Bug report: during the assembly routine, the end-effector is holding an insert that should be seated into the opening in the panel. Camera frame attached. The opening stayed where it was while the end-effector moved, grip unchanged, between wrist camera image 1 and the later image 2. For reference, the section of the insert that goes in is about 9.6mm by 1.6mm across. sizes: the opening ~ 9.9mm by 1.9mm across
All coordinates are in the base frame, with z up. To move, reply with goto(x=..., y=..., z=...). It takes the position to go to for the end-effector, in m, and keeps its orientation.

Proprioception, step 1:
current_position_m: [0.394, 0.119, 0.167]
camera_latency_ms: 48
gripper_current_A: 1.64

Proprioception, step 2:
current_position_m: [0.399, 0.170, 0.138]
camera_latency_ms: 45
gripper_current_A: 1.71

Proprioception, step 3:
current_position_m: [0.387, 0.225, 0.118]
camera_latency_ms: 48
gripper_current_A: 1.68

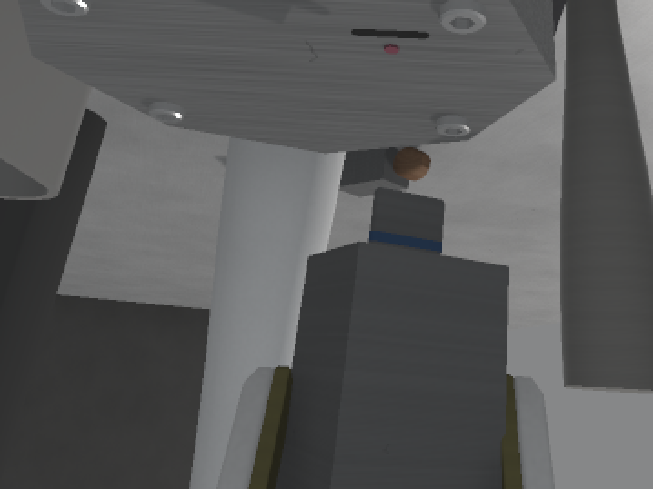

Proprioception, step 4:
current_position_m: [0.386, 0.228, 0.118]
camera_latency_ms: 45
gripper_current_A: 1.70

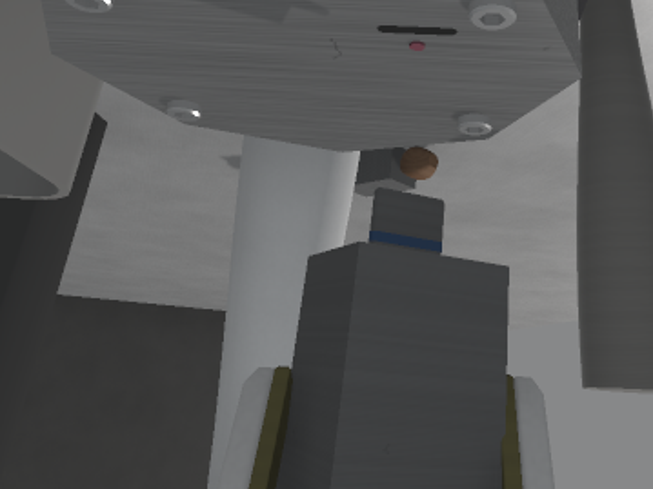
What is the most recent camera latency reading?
45 ms
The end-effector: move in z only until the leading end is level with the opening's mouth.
goto(x=0.386, y=0.228, z=0.100)
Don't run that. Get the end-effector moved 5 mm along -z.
goto(x=0.386, y=0.228, z=0.113)
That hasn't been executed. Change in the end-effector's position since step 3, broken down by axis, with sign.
[-0.001, 0.003, 0.000]
